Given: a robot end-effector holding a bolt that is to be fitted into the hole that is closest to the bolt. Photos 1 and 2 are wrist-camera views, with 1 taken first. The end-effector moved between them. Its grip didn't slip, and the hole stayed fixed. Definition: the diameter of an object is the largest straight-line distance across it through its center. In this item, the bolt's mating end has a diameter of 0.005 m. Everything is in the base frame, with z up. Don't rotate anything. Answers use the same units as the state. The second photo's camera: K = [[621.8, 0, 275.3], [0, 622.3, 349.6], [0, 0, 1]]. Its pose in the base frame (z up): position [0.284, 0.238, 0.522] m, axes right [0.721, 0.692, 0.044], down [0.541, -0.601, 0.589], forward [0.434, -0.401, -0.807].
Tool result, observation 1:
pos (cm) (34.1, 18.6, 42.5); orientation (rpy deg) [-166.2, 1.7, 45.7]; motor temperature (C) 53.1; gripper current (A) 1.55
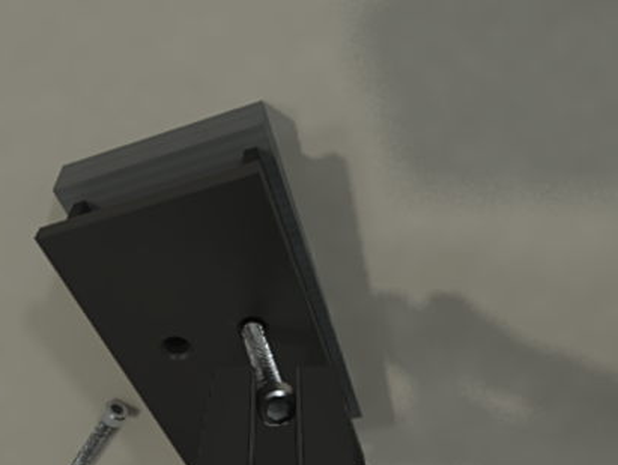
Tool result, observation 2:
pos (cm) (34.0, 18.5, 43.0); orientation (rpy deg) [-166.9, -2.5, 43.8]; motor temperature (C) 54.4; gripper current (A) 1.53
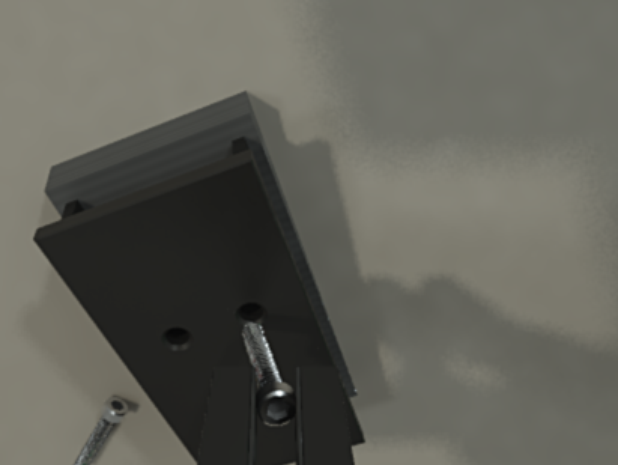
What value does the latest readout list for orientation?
[-166.9, -2.5, 43.8]
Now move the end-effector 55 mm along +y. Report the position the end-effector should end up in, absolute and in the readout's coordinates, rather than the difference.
(34.0, 24.0, 43.0)
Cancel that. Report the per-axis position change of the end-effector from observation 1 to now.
(-0.1, -0.1, 0.5)
